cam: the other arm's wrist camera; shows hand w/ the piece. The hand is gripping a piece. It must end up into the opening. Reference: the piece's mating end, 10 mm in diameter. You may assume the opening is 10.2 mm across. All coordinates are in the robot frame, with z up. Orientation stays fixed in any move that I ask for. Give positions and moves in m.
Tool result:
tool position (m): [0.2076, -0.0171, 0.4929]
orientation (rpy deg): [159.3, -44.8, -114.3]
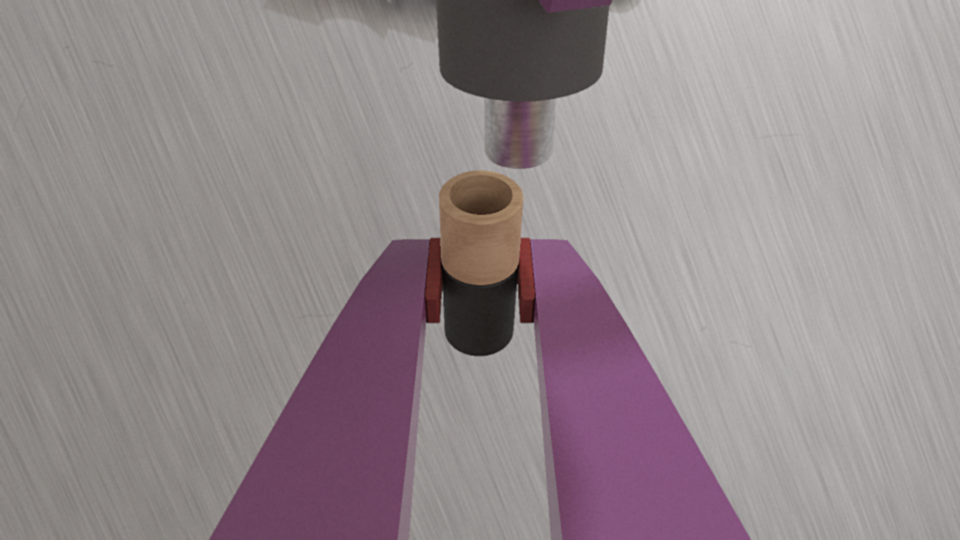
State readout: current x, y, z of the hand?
[0.2076, -0.0171, 0.4929]
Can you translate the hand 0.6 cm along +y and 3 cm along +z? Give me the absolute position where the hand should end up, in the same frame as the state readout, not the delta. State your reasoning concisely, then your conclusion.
Now at [0.2076, -0.0171, 0.4929]
Move by [0.0000, 0.0060, 0.0300]
x: 0.2076 + 0.0000 = 0.2076
y: -0.0171 + 0.0060 = -0.0111
z: 0.4929 + 0.0300 = 0.5229
Answer: [0.2076, -0.0111, 0.5229]
